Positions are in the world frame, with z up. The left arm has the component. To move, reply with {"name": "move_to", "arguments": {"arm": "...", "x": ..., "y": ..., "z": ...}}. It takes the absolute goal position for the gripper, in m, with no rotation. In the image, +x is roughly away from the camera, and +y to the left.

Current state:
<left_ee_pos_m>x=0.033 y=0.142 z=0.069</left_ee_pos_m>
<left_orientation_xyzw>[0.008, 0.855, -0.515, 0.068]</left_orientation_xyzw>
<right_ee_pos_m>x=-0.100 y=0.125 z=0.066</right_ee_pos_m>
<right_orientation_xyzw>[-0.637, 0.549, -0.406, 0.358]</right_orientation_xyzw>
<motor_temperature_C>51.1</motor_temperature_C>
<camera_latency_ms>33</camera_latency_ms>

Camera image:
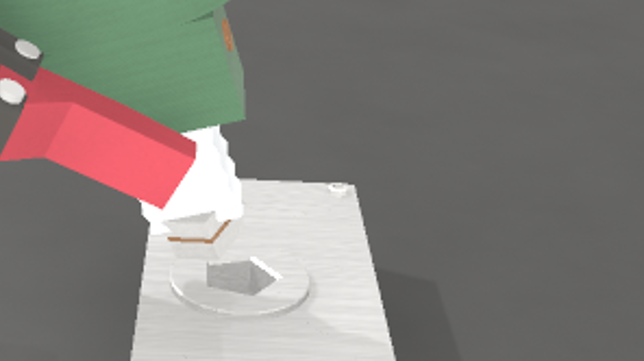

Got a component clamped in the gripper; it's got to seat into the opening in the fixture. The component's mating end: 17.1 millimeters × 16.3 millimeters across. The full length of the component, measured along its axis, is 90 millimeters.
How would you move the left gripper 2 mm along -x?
{"name": "move_to", "arguments": {"arm": "left", "x": 0.031, "y": 0.142, "z": 0.069}}
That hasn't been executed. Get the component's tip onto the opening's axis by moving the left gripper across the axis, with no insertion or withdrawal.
{"name": "move_to", "arguments": {"arm": "left", "x": 0.043, "y": 0.134, "z": 0.069}}
